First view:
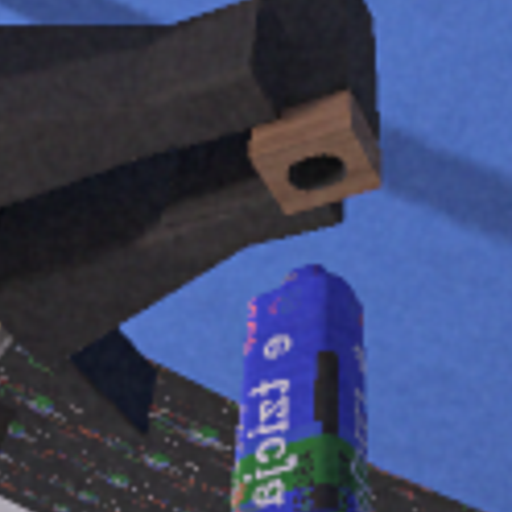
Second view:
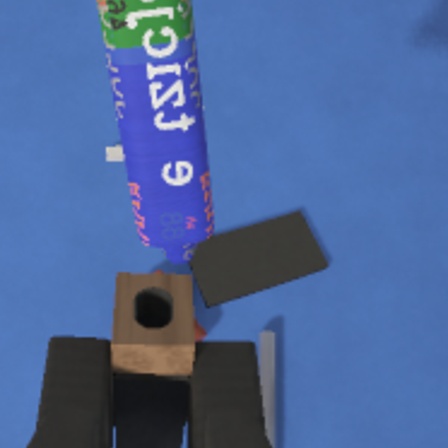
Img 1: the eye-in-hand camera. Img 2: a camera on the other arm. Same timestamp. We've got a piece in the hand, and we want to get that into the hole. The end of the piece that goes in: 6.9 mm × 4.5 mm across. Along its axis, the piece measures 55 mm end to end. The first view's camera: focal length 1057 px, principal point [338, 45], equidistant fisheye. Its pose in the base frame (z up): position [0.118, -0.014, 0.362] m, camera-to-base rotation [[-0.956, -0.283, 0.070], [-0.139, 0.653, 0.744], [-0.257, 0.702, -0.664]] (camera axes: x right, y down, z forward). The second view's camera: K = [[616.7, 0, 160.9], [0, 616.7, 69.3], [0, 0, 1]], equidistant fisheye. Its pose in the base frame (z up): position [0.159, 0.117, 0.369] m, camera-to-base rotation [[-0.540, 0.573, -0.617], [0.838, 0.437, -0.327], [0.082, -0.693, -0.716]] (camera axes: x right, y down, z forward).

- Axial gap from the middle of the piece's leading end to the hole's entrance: 15.0 mm
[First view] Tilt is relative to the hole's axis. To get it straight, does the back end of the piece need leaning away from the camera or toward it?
Away from the camera
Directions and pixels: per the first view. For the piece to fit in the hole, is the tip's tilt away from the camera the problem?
Yes
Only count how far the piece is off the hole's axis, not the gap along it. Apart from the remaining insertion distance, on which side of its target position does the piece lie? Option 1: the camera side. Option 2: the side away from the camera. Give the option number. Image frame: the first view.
2
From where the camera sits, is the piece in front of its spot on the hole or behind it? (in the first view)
behind
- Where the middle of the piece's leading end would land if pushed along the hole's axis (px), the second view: [174, 320]
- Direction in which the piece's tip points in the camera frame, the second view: [0.12, 0.90, 0.41]
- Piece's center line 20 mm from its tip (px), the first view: [303, 388]
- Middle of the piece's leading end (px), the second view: [180, 251]
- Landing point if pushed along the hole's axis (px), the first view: [309, 193]
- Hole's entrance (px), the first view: [316, 172]
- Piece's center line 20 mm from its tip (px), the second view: [161, 121]
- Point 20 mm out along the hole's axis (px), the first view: [315, 286]
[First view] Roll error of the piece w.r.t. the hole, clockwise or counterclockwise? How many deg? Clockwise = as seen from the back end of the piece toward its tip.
3 deg counterclockwise
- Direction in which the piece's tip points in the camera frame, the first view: [0.00, -0.46, 0.89]
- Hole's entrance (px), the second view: [153, 307]
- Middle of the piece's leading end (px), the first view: [307, 276]
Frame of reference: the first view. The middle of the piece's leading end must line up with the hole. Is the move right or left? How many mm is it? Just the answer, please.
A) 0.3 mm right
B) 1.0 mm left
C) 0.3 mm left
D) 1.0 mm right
D
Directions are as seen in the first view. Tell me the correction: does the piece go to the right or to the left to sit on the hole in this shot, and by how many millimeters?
To the right, 1.0 millimeters
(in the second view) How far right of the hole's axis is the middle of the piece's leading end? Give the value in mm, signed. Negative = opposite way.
+3.3
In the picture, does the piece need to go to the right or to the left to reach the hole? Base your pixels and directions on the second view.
It needs to go to the left.
